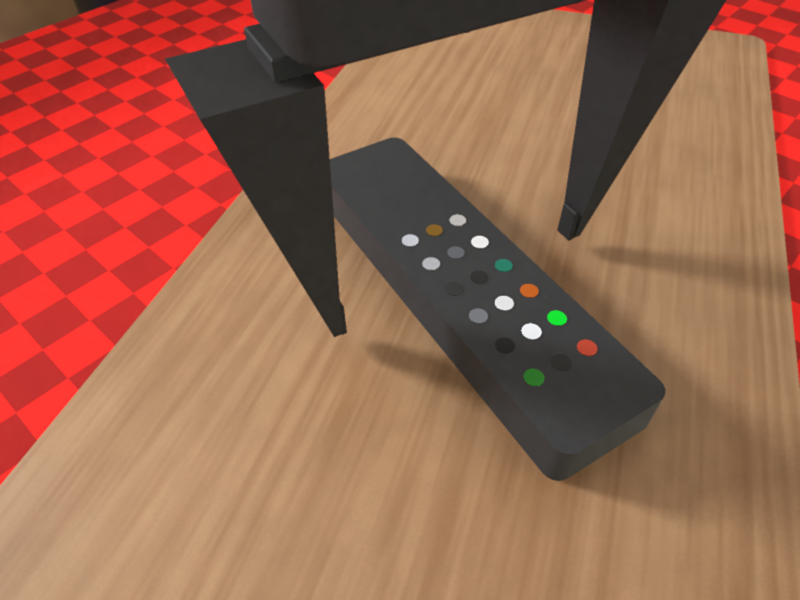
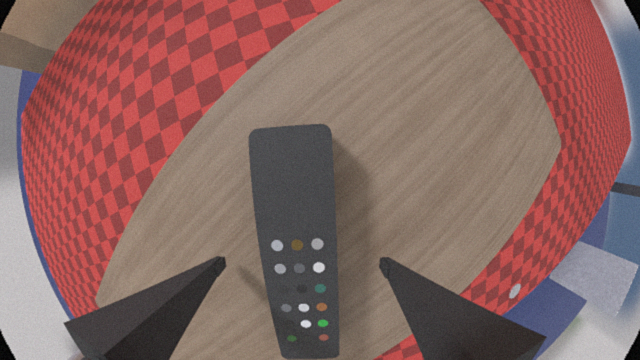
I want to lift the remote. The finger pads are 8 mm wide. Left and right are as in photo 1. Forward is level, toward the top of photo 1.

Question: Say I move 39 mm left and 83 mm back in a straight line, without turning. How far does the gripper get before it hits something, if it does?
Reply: About 37 mm
